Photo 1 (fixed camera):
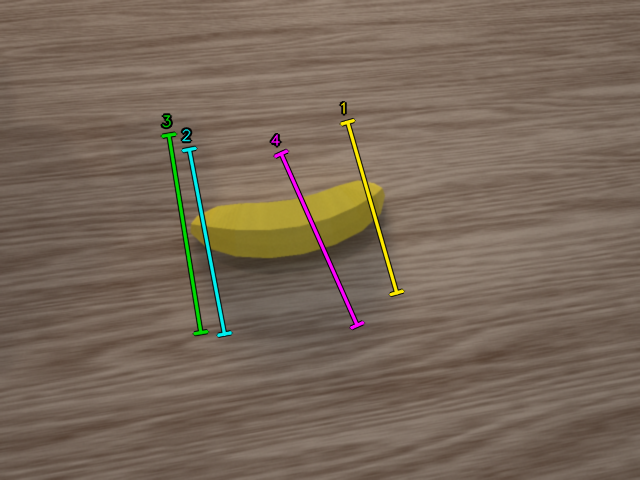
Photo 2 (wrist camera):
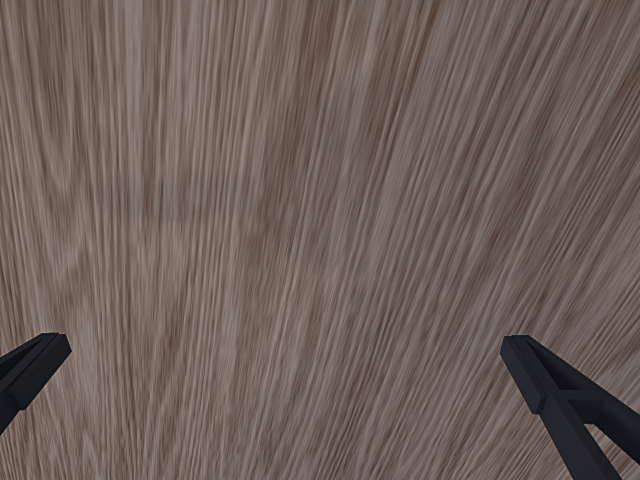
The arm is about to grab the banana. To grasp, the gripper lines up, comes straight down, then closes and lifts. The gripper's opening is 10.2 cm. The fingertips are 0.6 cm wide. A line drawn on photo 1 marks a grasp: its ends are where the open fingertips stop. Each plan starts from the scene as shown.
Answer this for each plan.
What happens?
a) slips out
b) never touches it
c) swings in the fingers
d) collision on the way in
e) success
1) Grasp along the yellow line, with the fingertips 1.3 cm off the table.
a
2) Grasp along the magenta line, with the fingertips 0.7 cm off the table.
e
